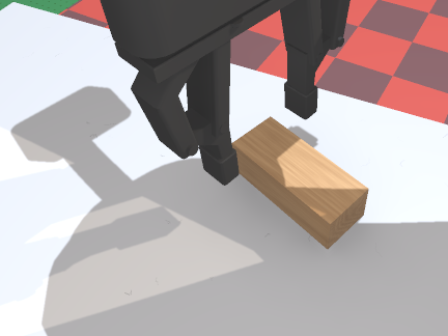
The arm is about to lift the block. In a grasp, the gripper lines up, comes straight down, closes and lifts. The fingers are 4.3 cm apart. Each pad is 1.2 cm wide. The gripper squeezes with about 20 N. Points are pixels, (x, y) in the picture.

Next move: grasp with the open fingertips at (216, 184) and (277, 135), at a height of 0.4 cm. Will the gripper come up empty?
No.
